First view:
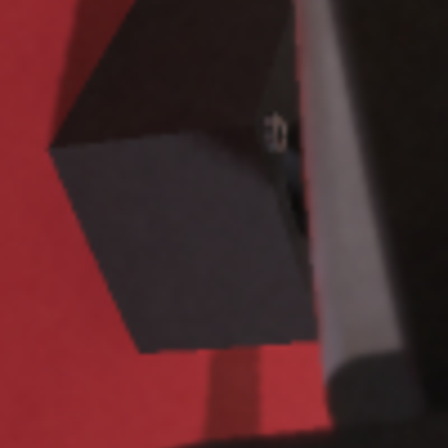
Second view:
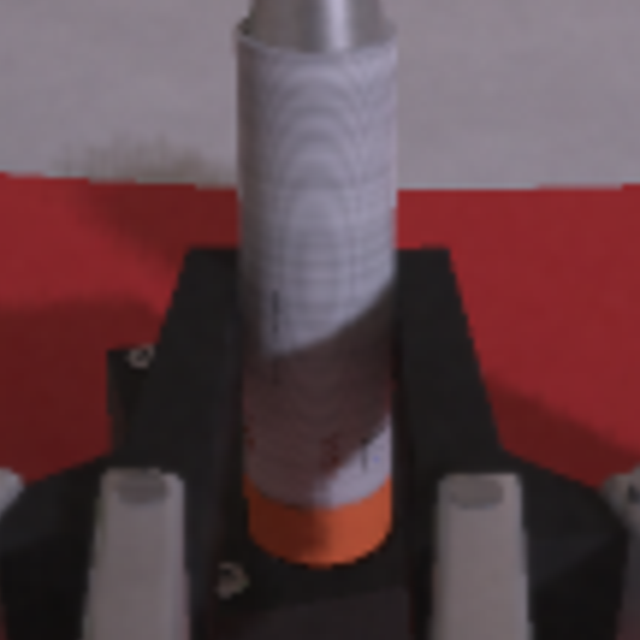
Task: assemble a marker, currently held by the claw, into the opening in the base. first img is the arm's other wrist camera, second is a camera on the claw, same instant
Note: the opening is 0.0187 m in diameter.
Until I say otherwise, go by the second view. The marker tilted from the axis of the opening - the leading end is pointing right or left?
right
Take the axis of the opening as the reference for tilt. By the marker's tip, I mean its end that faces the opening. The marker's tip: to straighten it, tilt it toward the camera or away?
Away, by 2.6°.
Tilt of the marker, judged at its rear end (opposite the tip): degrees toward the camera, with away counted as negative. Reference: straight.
-2.6°
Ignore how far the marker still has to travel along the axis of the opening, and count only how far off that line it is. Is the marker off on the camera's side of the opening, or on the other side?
the camera's side
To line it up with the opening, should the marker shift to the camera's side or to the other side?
the other side
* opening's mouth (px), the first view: [302, 178]
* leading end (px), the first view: [314, 184]
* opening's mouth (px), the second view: [322, 520]
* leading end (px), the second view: [319, 527]
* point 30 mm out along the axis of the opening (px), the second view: [329, 343]
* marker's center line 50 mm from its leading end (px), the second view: [317, 191]
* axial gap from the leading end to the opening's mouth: 3.2 mm
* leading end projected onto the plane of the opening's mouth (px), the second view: [318, 544]
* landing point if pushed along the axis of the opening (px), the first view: [295, 186]
